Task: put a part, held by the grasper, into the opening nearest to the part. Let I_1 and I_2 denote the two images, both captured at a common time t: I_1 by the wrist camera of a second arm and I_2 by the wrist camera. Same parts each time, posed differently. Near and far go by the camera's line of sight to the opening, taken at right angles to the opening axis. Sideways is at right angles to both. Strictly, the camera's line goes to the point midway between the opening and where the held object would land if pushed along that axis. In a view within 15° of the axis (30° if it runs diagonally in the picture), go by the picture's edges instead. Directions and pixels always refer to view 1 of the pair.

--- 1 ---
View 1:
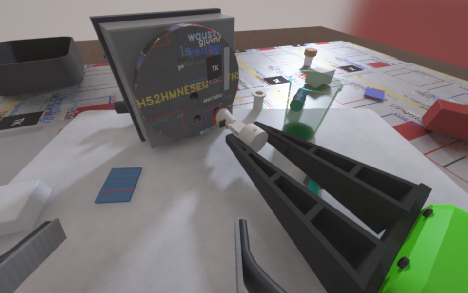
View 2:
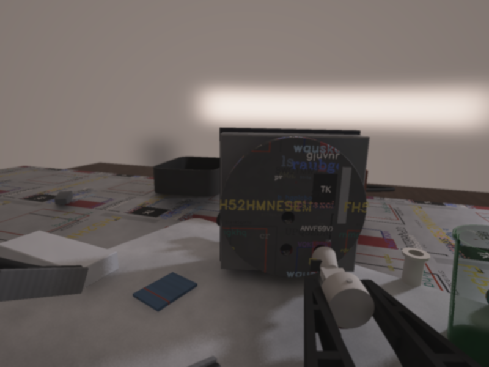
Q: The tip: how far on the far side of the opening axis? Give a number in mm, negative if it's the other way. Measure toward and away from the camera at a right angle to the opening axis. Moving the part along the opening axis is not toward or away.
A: 0.0
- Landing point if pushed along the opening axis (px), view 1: (216, 111)
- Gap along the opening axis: 1.7 mm

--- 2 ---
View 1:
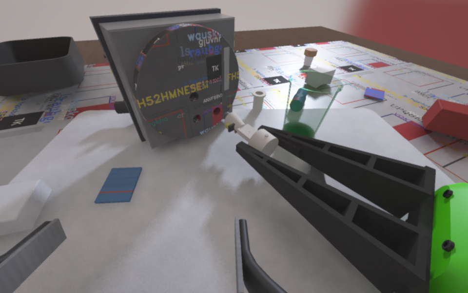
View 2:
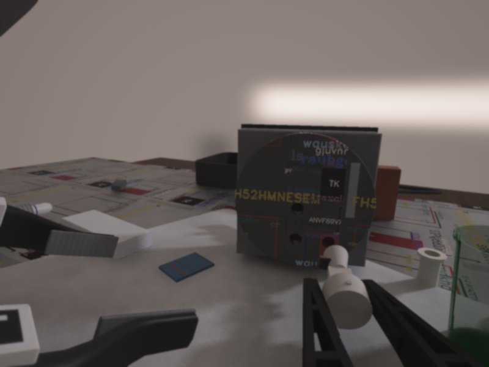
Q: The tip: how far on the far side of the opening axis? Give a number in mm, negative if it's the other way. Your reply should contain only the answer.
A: +2.0
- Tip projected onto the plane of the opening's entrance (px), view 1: (219, 110)
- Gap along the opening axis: 10.3 mm

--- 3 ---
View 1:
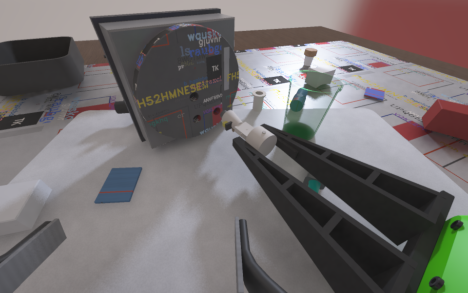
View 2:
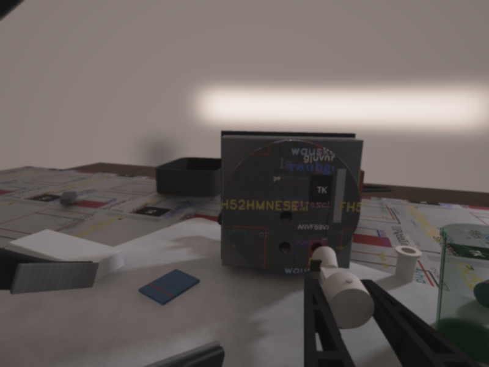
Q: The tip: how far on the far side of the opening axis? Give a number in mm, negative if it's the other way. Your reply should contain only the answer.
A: -2.0
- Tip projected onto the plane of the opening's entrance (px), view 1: (216, 108)
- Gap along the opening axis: 10.7 mm

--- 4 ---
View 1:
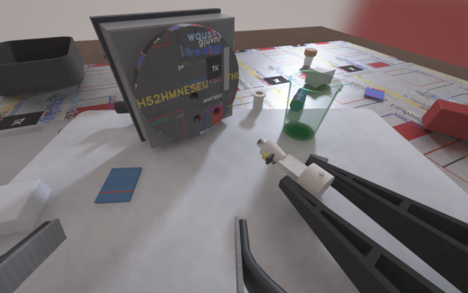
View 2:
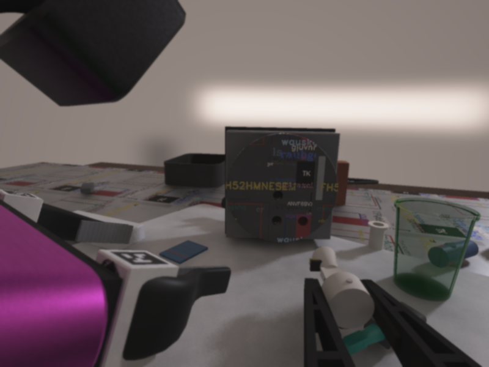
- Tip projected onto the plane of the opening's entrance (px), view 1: (217, 110)
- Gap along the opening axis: 57.8 mm

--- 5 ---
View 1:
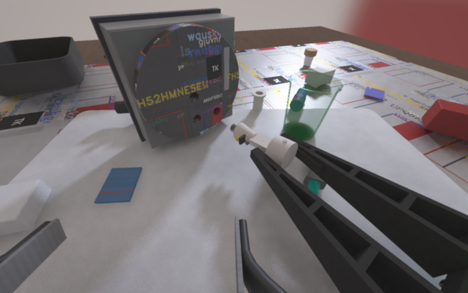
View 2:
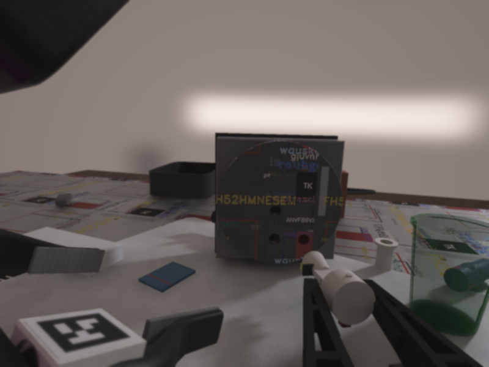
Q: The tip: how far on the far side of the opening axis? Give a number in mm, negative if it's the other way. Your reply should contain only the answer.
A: -1.6
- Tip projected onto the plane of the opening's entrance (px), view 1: (214, 112)
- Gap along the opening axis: 29.0 mm

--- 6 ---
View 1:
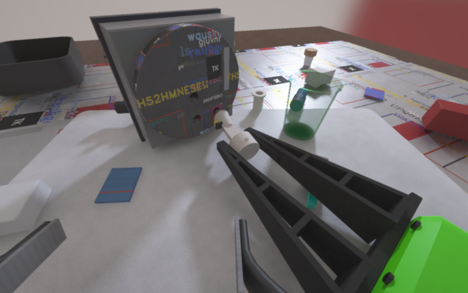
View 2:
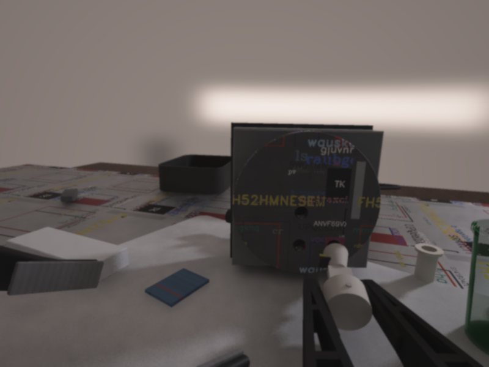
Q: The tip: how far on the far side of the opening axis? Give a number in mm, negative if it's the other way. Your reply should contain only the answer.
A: +0.1
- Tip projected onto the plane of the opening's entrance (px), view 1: (216, 111)
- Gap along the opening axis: 1.8 mm
